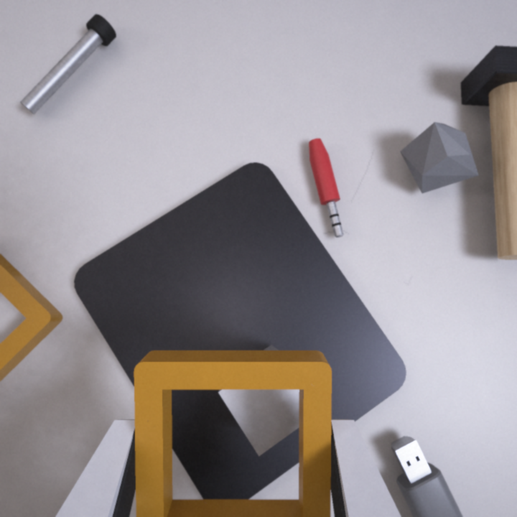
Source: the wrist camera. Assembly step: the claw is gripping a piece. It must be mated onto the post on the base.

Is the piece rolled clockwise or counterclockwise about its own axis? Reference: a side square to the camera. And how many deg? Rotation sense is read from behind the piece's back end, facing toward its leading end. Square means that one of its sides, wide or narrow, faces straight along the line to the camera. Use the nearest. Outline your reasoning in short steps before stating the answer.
Across its leading end, its midline runs from [146, 437] to [324, 437]
Square to the camera, that would run from [147, 427] to [323, 447]
So it's rolled about 7° counterclockwise
Answer: Counterclockwise, 7 degrees

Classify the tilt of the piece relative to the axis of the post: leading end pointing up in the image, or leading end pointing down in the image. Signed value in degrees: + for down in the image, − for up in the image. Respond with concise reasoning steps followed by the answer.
Leading end at [235, 437]
10 mm back along its center line: [233, 458]
If it were straight, that would be at [235, 449]
The difference has a component of 8.7 px down in the image
At about 4.54 px/mm, that's 8.7 / 4.54 = 1.9 mm
Its back end leans asin(1.9 / 10) = 11° that way, so its leading end points up in the image
Answer: -11

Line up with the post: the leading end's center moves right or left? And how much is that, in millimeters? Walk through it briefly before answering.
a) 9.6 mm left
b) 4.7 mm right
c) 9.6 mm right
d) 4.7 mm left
Leading end at [235, 437], post at [269, 402]
Gap along the axis ≈ 12.6 mm
Pushed straight on, it lands at [235, 425]
Its miss has a component of 33.3 px left
Scale that way ≈ 3.48 px/mm
Offset = 33.3 / 3.48 = 9.6 mm
Answer: c

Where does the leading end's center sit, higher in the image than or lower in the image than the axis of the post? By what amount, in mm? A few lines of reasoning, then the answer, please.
Leading end at [235, 437], post at [269, 402]
Gap along the axis ≈ 12.6 mm
Pushed straight on, it lands at [235, 425]
Its miss has a component of 22.8 px down in the image
Scale that way ≈ 3.63 px/mm
Offset = 22.8 / 3.63 = 6.3 mm
Answer: Lower, 6.3 mm

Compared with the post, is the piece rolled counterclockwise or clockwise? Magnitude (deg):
Clockwise, 33 degrees
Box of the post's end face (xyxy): [218, 350, 319, 456]
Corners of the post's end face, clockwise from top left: [218, 392], [278, 350], [319, 412], [258, 456]
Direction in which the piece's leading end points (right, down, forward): [0.00, -0.05, 1.00]
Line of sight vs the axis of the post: 11 degrees
